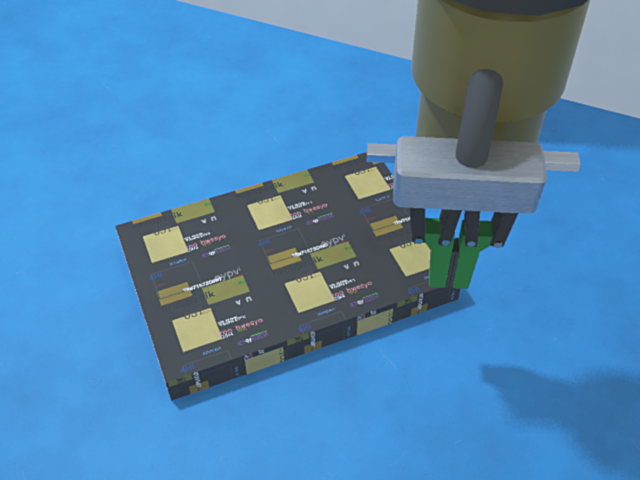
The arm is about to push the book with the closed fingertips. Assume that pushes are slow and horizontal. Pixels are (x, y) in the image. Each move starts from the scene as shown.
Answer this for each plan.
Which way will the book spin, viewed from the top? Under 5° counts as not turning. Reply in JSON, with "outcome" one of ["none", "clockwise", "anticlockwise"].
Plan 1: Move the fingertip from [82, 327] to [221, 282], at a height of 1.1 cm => {"outcome": "none"}
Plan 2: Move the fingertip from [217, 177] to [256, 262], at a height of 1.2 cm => {"outcome": "anticlockwise"}
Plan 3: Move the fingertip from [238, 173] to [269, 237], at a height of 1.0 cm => {"outcome": "none"}
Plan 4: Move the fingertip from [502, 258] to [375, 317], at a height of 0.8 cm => {"outcome": "clockwise"}
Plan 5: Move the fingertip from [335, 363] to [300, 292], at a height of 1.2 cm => {"outcome": "none"}
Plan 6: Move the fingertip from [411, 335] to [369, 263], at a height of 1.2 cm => {"outcome": "anticlockwise"}
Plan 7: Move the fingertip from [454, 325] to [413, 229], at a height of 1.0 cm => {"outcome": "anticlockwise"}
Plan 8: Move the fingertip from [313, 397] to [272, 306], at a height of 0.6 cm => {"outcome": "clockwise"}
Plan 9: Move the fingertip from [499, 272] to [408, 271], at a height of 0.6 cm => {"outcome": "none"}
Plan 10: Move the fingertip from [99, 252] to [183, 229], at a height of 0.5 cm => {"outcome": "clockwise"}
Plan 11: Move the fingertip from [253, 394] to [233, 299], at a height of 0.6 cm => {"outcome": "clockwise"}
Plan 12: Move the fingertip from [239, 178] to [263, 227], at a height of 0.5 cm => {"outcome": "none"}
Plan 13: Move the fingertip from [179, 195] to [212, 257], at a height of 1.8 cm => {"outcome": "anticlockwise"}
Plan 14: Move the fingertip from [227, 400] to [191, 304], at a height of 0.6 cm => {"outcome": "clockwise"}
